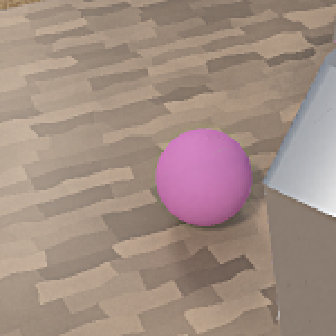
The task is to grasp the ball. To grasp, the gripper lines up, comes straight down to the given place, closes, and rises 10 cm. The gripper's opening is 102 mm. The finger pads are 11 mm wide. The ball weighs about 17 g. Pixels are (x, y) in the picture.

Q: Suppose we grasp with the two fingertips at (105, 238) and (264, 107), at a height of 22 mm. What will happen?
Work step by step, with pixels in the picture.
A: Way in: clear.
The fingers overlap it by 16 mm from their tips.
Width at the pads: 36 mm
Once gripped, the pads press on it about 10° from head-on.
Weight: about 17 g
Center of mass: (203, 177), 5 mm horizontally from the middle of where it's gripped
The pads can hold that.
Answer: It's held firmly, and lifts cleanly.
